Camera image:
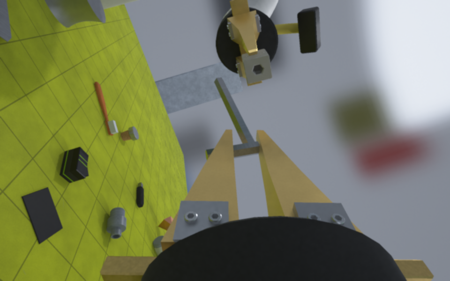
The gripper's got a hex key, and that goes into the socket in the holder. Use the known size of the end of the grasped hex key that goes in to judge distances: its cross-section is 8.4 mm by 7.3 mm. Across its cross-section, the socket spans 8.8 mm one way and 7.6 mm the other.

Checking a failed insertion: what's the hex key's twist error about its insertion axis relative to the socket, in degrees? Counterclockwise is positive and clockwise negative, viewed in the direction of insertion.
-15°

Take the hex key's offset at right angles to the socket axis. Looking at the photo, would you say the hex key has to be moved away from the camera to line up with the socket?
No

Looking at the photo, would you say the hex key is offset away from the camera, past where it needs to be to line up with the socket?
Yes

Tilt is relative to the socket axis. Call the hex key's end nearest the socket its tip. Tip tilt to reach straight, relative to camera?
16° away from the camera.

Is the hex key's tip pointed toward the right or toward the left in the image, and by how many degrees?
Toward the left, 13°

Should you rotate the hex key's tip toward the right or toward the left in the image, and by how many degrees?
Toward the right, 13°
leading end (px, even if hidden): (218, 81)
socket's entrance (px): (258, 69)
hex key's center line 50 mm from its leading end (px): (236, 117)
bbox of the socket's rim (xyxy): [252, 64, 263, 74]
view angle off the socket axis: 17°
